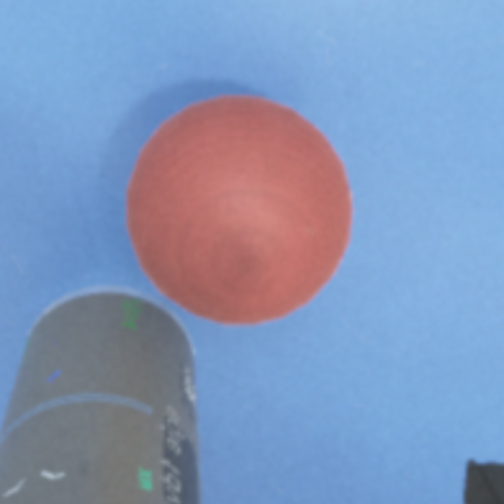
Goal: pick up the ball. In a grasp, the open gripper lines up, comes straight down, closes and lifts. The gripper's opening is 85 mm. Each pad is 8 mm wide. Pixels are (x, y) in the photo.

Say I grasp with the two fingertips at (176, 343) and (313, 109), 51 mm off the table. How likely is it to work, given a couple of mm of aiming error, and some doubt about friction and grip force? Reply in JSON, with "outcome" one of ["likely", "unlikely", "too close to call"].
{"outcome": "too close to call"}
